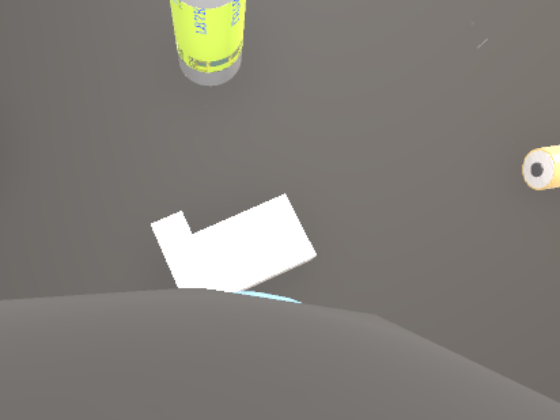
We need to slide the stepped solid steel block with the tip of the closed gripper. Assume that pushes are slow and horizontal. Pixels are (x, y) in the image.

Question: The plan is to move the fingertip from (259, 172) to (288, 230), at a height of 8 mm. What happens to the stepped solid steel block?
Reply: It slides, and turns clockwise by about 30° (seen from above).

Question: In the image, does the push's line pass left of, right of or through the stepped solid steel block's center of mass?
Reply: Right of it

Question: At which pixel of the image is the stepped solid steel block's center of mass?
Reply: (220, 257)

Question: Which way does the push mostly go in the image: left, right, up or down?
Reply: down
